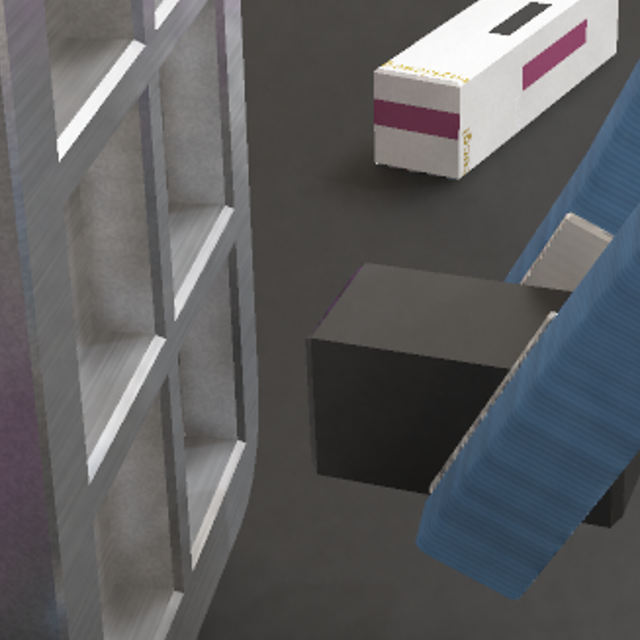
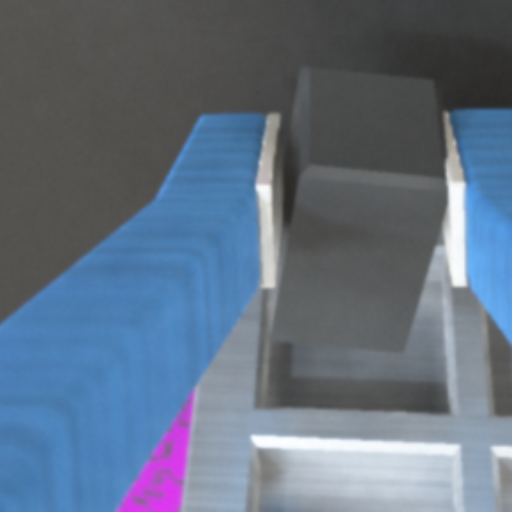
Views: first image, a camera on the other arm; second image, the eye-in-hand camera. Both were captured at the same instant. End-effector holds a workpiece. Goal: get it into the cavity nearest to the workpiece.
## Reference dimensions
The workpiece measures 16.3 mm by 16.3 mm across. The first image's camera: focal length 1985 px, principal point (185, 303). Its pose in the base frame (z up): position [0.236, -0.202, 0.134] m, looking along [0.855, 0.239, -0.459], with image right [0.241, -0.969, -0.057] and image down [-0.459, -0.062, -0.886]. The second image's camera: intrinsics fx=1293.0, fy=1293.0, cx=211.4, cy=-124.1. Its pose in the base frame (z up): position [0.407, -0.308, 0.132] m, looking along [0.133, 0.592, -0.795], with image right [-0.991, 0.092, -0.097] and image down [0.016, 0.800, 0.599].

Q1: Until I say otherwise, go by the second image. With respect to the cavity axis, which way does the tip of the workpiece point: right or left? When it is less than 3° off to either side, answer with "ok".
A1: Left
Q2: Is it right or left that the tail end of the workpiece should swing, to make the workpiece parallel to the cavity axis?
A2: Left
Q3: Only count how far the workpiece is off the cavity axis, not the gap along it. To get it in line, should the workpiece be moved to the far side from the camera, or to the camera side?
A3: To the far side from the camera, 4 mm.
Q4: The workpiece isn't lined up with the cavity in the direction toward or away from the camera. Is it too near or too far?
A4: Too near
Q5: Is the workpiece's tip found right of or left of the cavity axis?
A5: Left
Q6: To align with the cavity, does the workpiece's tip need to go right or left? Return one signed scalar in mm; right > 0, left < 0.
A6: 3
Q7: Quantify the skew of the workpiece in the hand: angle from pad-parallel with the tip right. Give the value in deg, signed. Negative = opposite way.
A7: -10
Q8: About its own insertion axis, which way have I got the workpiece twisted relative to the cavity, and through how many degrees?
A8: Counterclockwise, through 2 degrees.
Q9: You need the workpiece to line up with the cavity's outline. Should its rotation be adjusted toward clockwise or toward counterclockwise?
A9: It should be adjusted toward clockwise.
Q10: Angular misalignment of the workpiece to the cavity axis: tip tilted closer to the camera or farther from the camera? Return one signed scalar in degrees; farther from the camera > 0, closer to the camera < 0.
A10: 1
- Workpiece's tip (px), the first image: (332, 365)
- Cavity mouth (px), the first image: (214, 402)
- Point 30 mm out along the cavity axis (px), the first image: (500, 423)
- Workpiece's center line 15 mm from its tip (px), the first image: (471, 388)
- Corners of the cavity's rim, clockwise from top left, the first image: (234, 249), (244, 440), (193, 561), (180, 357)
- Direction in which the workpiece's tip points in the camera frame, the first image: [-0.91, -0.14, 0.38]
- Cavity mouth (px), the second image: (355, 323)
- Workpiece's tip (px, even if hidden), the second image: (334, 293)
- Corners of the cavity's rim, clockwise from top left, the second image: (271, 247), (443, 251), (451, 410), (259, 403)
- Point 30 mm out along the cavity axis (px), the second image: (349, 175)
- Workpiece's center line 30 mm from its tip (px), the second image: (371, 134)
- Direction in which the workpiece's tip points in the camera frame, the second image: [-0.08, 0.79, 0.61]
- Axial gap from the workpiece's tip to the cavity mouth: 12 mm
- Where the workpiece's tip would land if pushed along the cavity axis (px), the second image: (337, 350)
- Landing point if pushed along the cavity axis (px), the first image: (217, 357)
